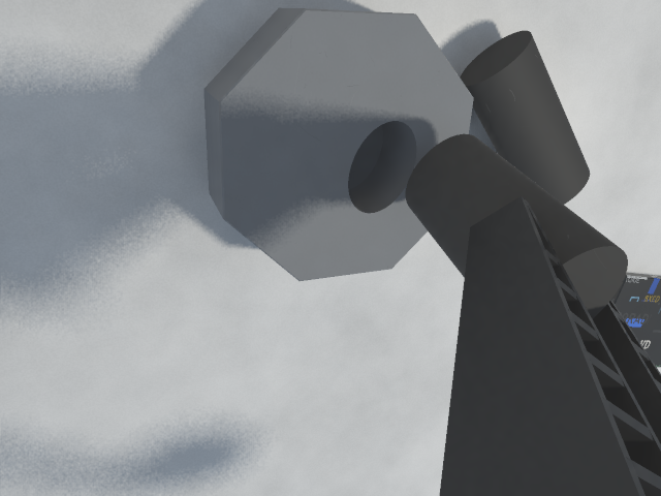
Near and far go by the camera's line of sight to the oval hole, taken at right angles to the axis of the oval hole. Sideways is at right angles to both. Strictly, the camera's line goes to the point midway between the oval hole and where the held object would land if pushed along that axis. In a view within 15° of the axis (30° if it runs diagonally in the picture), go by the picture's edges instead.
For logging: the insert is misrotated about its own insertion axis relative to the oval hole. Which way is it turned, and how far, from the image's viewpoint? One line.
clockwise 14 degrees

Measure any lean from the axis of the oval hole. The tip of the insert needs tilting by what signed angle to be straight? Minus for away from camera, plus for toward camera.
+2°

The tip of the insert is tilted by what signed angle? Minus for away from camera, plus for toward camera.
-2°

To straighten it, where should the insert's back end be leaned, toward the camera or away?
It should be leaned away from the camera.

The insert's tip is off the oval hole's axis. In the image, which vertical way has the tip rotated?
Up

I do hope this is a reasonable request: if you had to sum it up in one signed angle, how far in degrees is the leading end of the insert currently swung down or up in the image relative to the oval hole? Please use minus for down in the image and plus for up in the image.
+10°

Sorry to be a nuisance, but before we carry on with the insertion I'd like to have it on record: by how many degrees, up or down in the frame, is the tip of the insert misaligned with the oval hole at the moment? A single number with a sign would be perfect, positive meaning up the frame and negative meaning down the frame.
+10°

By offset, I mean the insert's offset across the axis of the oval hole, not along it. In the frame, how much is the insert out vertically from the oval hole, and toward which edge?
9.0 mm, toward the top edge

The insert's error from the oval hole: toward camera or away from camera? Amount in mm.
Away from camera, 17.9 mm.

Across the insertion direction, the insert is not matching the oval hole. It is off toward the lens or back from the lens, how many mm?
Back from the lens, 17.9 mm.
